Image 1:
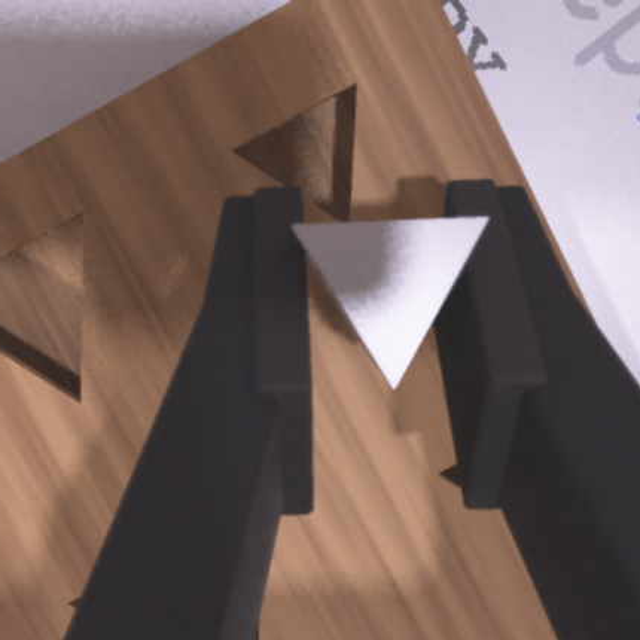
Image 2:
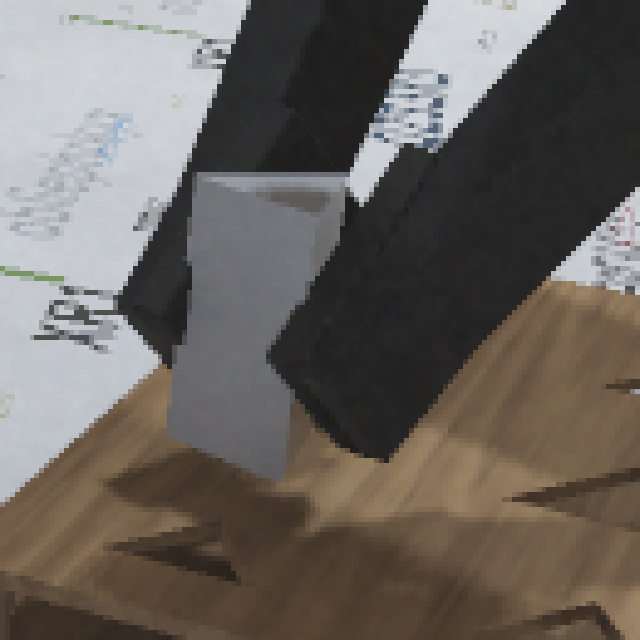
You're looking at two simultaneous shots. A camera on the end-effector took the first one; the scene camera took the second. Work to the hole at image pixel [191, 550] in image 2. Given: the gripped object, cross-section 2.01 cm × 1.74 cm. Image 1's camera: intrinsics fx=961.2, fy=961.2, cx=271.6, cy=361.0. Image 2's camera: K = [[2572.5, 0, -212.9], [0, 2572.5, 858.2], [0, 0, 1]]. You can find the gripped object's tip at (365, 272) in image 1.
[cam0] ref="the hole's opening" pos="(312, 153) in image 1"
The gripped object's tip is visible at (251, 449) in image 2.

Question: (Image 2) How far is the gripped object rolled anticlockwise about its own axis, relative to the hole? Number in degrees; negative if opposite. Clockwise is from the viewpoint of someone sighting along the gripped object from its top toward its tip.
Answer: -25

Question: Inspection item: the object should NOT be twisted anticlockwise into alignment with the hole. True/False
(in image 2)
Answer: False

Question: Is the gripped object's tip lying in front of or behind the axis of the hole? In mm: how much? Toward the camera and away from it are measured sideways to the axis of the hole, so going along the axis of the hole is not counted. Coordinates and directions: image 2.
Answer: Behind, 17.6 mm

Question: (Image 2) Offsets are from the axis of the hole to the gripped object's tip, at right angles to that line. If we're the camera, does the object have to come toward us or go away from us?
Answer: toward us

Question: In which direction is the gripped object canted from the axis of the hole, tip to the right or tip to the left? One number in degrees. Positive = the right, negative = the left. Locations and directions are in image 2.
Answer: 3

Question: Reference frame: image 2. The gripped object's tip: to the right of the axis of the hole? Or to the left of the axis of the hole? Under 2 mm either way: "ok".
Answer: Right

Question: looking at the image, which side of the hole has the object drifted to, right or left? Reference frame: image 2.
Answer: right
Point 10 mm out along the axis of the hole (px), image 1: (311, 148)
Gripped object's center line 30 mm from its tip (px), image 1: (387, 276)
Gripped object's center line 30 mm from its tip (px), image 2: (282, 223)
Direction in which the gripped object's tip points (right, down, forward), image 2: [-0.04, 0.86, 0.51]
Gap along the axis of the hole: 7.9 mm
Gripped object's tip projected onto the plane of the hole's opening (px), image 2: (241, 505)
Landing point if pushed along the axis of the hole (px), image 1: (363, 269)

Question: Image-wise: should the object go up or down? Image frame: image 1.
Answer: Up
